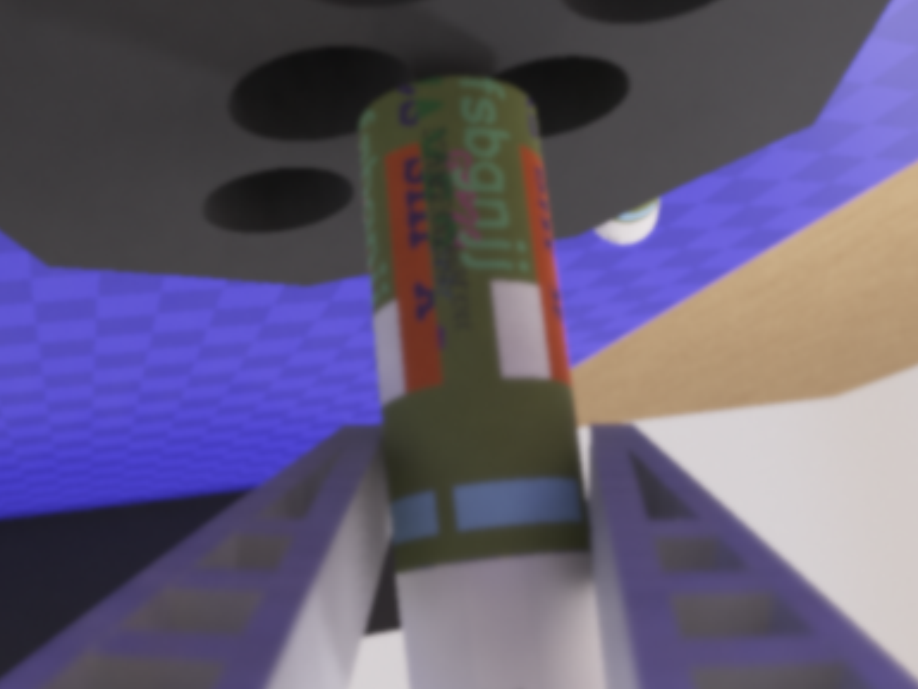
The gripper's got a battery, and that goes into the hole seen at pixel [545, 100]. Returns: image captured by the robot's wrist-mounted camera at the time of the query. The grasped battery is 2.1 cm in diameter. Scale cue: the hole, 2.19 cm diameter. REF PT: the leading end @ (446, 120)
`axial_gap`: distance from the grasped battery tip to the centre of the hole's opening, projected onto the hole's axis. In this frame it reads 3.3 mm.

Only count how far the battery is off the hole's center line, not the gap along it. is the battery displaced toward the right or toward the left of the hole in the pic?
toward the left
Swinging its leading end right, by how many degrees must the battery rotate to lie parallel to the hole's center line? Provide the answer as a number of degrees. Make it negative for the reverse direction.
-4
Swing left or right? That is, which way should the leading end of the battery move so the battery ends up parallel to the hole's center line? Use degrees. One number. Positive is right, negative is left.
-4
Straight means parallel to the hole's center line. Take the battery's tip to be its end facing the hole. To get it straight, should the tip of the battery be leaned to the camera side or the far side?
Lean it 2° to the camera side.
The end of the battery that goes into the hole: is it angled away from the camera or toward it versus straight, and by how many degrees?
Away from the camera, 2°
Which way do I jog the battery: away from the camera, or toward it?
away
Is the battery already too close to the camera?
Yes
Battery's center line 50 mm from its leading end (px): (492, 543)
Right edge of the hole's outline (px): (630, 85)
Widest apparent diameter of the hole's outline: 173 px
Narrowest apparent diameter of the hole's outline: 78 px
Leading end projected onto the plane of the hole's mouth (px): (442, 96)
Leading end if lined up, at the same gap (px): (550, 123)
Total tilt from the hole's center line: 5 deg
